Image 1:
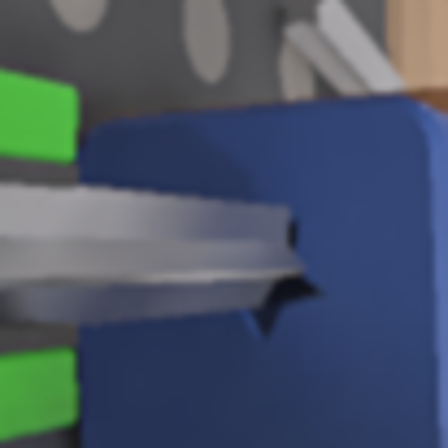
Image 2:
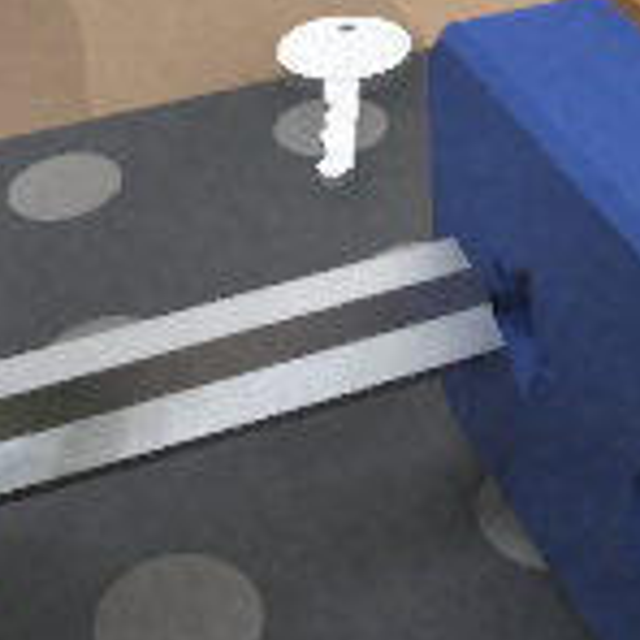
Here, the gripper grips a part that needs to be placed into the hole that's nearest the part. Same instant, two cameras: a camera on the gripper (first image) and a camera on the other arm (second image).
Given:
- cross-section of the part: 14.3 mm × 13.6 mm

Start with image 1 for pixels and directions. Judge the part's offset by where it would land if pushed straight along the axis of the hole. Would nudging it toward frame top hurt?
Yes
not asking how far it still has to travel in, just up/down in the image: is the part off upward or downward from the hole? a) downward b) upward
b
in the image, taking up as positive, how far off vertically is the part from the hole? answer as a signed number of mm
+3.3 mm
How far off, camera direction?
1.3 mm too close to the camera.
